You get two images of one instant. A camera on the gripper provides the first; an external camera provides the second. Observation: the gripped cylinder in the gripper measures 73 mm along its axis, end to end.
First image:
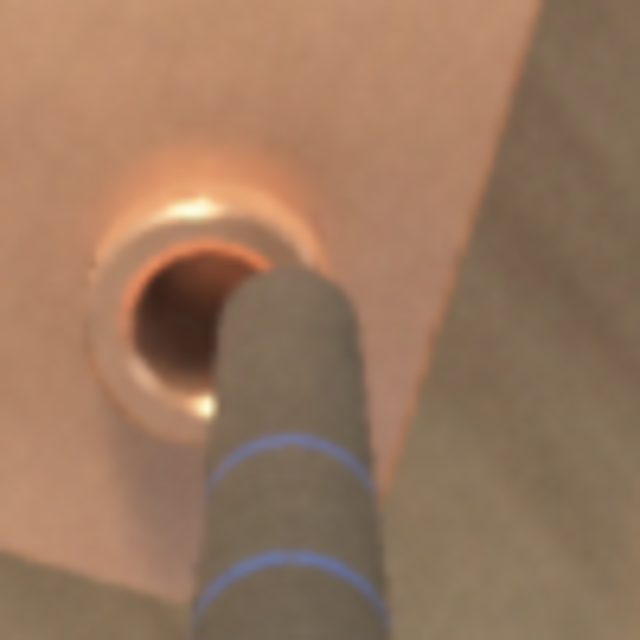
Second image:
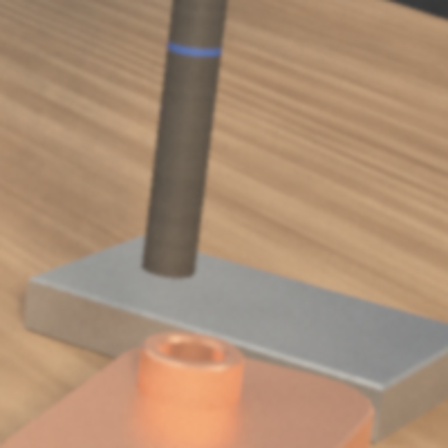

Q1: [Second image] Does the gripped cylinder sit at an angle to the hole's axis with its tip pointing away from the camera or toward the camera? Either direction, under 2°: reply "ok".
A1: ok
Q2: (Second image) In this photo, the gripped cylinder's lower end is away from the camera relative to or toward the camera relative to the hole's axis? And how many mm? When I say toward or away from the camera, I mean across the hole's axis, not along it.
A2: Toward, 2 mm
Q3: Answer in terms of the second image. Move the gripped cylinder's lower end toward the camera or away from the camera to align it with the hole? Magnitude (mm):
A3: Away, 2 mm
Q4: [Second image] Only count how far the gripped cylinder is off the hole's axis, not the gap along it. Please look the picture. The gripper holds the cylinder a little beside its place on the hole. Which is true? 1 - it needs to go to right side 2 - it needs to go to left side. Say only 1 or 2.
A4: 1
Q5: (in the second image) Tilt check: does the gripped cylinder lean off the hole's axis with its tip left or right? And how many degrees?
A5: Left, 1°
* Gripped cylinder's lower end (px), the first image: (289, 334)
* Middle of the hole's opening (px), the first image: (208, 328)
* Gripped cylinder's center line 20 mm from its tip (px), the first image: (290, 467)
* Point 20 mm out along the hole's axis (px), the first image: (201, 448)
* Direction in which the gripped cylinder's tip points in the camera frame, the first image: [0.01, 0.01, 1.00]
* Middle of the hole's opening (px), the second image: (192, 348)
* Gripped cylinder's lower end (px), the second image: (168, 269)
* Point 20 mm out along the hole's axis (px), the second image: (210, 185)
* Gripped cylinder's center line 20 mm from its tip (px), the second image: (187, 103)
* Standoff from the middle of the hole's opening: 10 mm
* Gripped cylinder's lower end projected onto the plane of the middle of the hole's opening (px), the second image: (159, 350)
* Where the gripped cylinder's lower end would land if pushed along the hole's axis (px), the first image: (286, 282)
